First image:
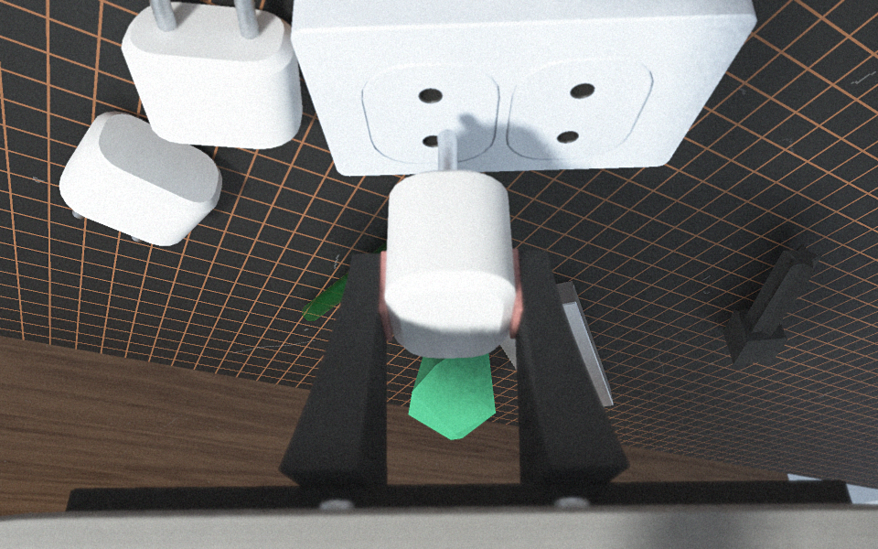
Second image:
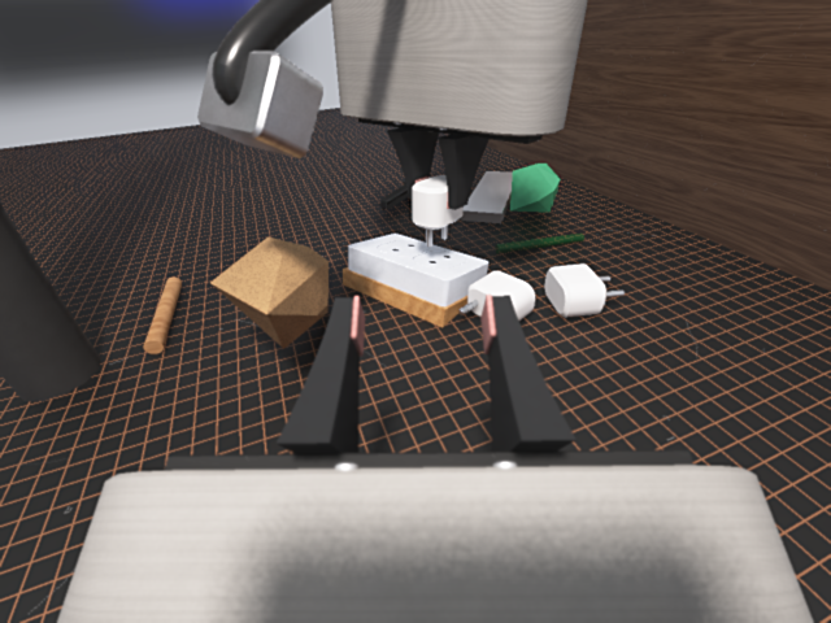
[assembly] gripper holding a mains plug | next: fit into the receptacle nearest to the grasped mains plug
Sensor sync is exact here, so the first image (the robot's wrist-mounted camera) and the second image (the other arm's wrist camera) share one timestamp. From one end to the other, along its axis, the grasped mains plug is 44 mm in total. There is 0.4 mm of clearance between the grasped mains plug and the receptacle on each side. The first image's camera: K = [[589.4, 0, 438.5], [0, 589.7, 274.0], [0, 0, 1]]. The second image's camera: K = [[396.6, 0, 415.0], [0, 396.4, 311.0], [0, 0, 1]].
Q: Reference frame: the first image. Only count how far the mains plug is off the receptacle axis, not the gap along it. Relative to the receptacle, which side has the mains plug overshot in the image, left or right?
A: Right
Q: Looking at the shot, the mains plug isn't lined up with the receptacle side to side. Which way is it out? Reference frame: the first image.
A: Right
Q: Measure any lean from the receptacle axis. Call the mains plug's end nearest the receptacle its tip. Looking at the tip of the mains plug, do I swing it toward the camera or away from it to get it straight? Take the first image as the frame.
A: Toward
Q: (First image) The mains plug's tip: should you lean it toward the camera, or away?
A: toward
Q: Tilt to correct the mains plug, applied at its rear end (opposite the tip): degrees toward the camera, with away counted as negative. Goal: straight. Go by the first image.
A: -8°
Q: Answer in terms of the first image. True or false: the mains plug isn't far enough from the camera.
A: True
